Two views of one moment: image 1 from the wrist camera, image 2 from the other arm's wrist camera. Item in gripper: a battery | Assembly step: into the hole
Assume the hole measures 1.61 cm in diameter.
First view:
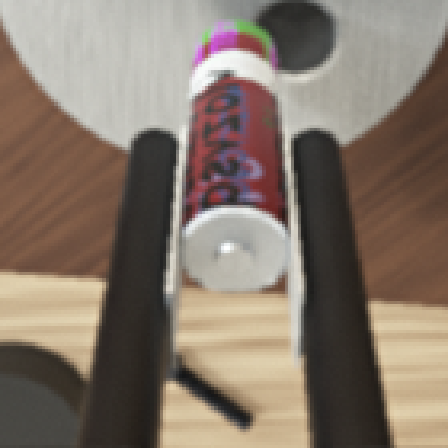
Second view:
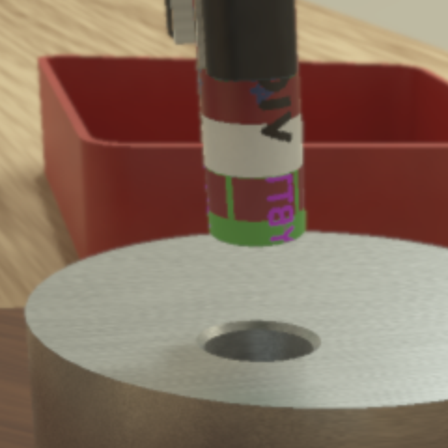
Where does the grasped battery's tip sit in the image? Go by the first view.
(235, 55)

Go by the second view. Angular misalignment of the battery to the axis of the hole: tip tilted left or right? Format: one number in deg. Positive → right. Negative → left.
+3

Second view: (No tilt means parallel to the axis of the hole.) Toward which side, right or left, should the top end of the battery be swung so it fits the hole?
right

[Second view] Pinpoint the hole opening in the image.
(259, 340)

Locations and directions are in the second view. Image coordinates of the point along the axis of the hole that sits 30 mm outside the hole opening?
(259, 141)

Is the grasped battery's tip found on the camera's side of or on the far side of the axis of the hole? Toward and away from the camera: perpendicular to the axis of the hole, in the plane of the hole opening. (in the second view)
Far side

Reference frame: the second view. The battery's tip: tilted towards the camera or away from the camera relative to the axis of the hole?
Away

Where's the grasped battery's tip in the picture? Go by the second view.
(258, 231)

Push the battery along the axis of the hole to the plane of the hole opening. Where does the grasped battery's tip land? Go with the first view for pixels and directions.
(239, 24)

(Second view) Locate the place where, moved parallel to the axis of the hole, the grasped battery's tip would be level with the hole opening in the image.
(258, 316)

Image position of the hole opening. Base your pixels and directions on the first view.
(294, 39)

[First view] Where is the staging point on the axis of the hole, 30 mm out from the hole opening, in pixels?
(294, 117)

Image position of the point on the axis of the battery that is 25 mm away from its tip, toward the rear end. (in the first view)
(235, 138)
